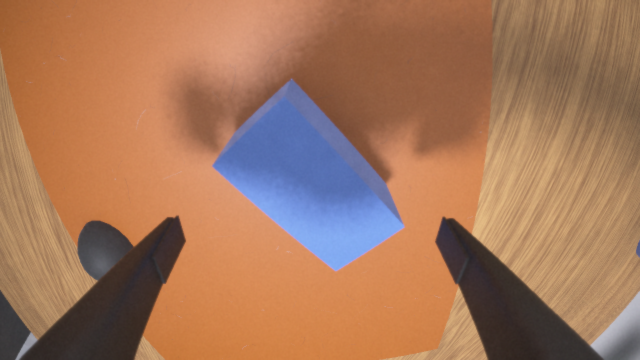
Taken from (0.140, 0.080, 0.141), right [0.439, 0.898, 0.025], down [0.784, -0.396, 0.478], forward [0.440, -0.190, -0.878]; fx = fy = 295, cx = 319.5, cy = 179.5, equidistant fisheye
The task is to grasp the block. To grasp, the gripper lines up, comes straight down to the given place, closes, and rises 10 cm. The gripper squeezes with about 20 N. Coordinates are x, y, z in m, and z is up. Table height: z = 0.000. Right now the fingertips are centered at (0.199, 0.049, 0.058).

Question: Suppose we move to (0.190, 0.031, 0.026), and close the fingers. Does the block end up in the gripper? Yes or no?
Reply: No

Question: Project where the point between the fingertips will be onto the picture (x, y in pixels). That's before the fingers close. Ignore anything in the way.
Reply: (265, 188)
